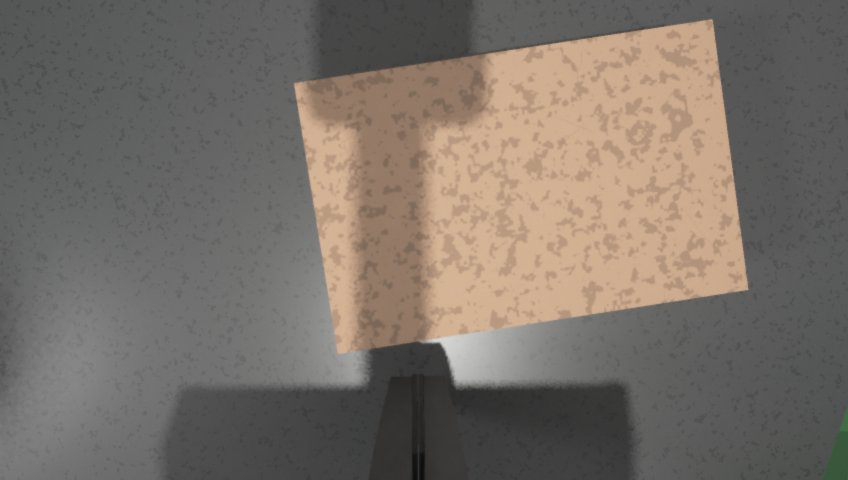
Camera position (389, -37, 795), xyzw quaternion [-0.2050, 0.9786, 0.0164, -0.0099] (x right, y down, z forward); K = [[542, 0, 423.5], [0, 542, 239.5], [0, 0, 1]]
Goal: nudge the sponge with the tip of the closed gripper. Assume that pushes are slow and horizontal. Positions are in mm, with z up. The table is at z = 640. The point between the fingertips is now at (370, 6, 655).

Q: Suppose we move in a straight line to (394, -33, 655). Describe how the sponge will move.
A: It slides, and turns clockwise by about 25° (seen from above).

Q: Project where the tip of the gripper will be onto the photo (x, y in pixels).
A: (395, 226)

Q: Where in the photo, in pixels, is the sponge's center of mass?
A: (513, 190)
